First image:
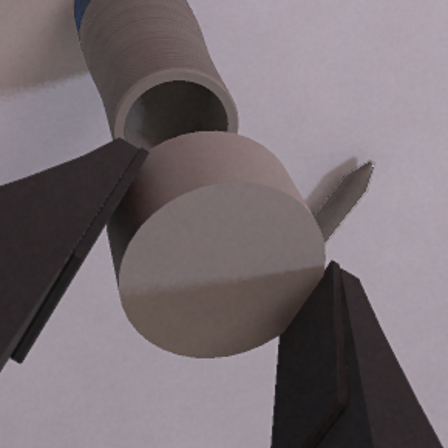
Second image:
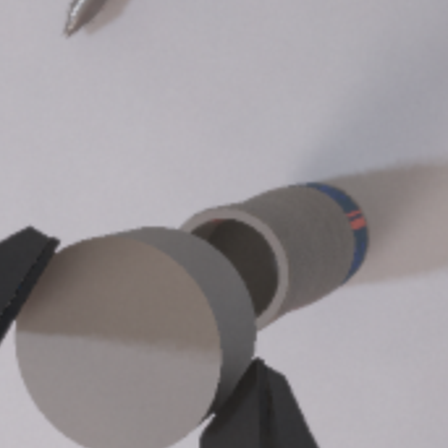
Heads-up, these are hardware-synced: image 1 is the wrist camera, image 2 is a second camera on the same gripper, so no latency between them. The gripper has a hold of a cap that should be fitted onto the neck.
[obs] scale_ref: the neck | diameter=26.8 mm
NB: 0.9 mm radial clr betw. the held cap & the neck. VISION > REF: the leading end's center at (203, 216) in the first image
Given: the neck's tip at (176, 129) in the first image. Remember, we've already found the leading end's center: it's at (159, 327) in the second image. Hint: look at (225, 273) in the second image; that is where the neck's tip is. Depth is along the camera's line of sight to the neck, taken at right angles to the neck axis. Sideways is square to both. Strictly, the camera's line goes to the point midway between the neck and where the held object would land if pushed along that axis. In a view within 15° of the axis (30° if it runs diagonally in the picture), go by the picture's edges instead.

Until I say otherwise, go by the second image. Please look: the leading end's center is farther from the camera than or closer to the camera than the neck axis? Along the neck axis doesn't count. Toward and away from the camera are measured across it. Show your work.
The second image: leading end at (159, 327), neck at (225, 273)
The first image: leading end at (203, 216), neck at (176, 129)
Let g be the gap along the axis, d the offset away from the second image's camera, and s the offset downward in the second image
s ≈ 4.0 mm
In the second image it looks 12.9 mm out along the axis: 0.33 g + 0.94 d - 0.03 s = 12.9
In the first image it looks 15.2 mm out along the axis: 0.45 g - 0.15 d - 0.88 s = 15.2
Solving: g = 41.4 mm, d = -0.7 mm
Answer: Closer
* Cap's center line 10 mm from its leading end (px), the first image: (215, 247)
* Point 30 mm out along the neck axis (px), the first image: (204, 198)
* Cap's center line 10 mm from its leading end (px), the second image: (134, 339)
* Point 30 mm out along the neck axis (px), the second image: (171, 295)
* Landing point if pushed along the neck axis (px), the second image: (236, 290)
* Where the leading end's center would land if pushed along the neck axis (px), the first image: (164, 116)
